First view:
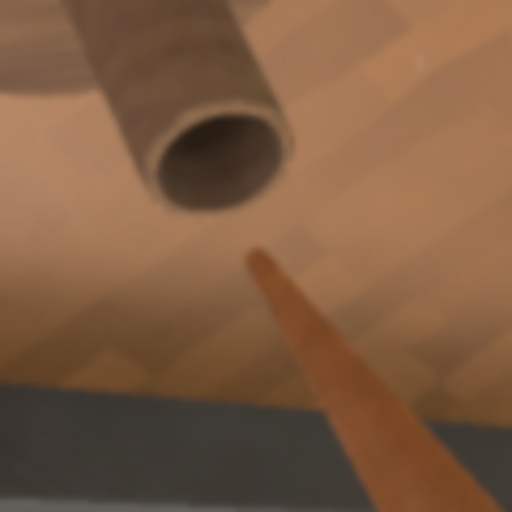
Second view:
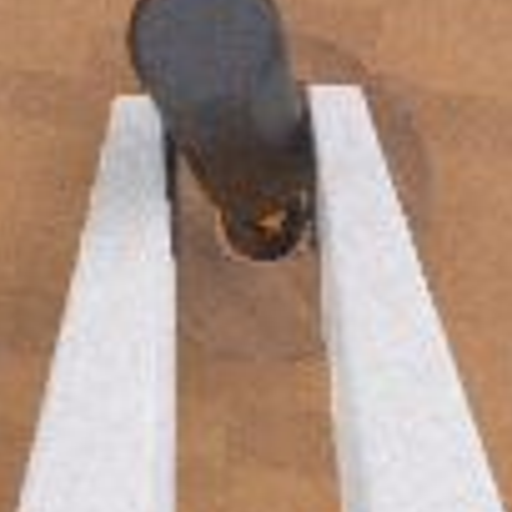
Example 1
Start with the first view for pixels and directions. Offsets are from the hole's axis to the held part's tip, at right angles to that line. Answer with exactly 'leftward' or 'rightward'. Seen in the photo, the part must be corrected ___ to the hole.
rightward
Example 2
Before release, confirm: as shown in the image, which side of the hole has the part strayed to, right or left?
Left
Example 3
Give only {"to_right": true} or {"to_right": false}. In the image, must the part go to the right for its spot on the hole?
{"to_right": true}
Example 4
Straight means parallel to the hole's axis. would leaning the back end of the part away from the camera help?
no
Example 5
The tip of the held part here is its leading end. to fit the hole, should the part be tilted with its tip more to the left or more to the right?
right
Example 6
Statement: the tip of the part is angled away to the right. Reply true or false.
false
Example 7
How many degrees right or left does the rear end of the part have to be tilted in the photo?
9° left.
